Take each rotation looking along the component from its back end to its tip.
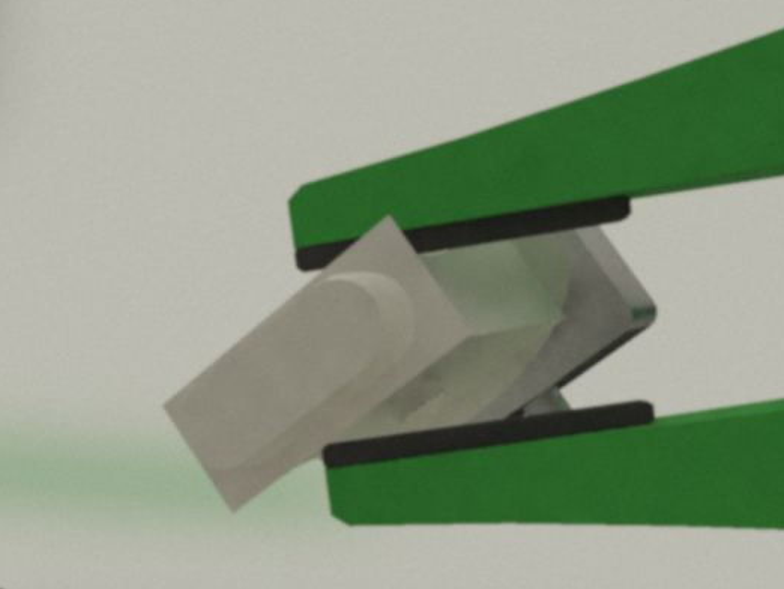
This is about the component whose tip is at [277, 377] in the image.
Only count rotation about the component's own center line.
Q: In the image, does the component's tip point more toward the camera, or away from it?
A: toward
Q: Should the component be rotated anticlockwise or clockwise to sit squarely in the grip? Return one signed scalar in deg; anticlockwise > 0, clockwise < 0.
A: 28
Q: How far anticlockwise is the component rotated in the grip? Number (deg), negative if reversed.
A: -28
